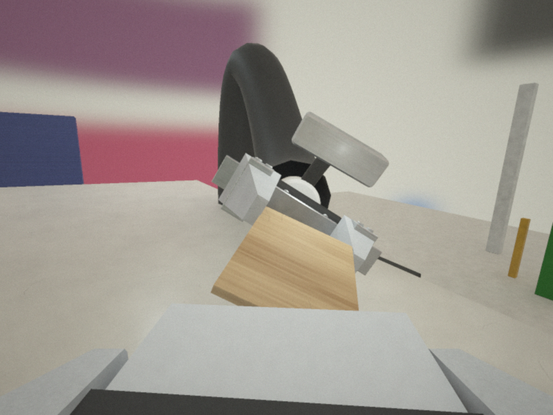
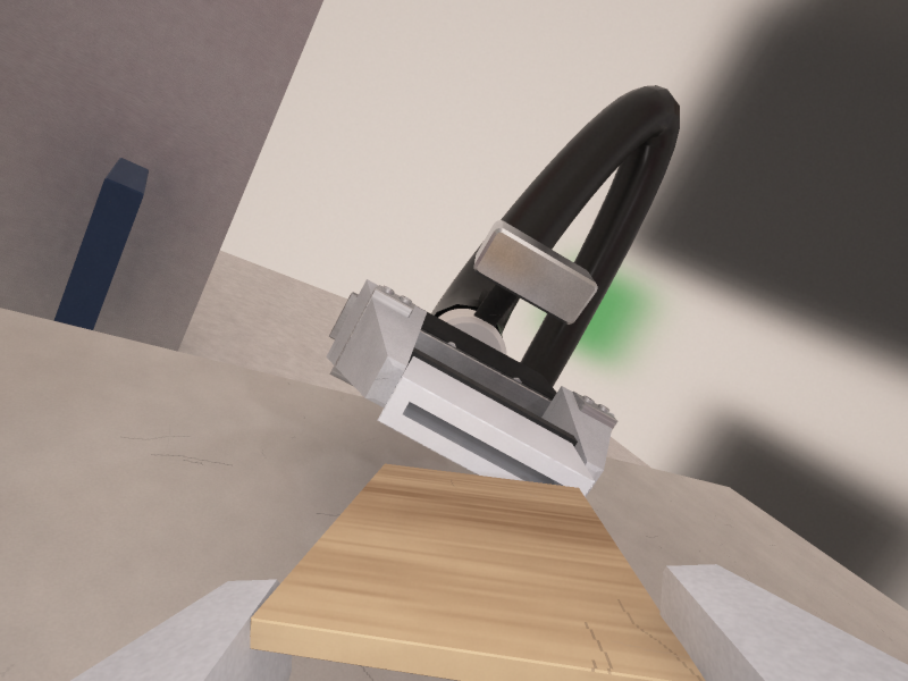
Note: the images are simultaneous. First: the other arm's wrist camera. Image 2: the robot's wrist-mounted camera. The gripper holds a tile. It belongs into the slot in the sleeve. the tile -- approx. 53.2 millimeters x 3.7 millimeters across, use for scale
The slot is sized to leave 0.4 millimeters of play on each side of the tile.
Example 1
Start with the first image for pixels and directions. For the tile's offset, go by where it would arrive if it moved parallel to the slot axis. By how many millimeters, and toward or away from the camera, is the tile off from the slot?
5 mm away from the camera.

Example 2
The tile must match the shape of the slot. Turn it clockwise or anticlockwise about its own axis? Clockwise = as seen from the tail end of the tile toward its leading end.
clockwise

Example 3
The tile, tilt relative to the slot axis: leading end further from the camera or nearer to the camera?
further

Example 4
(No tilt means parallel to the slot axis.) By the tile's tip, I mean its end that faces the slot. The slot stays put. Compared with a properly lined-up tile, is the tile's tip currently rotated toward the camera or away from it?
The tip is rotated 8° away from the camera.

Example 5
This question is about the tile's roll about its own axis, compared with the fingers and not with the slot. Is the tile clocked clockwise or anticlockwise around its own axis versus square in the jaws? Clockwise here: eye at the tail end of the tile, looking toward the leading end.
clockwise

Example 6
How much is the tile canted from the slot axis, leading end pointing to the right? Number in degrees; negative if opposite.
-7

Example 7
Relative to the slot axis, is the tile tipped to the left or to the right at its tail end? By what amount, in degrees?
7 deg right
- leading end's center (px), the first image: (285, 324)
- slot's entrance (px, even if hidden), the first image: (285, 331)
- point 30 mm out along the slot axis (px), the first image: (288, 281)
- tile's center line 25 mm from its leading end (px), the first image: (295, 279)
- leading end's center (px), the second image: (479, 482)
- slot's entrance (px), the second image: (486, 451)
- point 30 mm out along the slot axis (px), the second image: (492, 502)
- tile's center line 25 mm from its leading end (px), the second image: (478, 514)
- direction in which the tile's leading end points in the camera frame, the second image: [0.07, 0.00, 1.00]
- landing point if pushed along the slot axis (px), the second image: (478, 466)
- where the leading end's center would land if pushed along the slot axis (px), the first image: (284, 346)
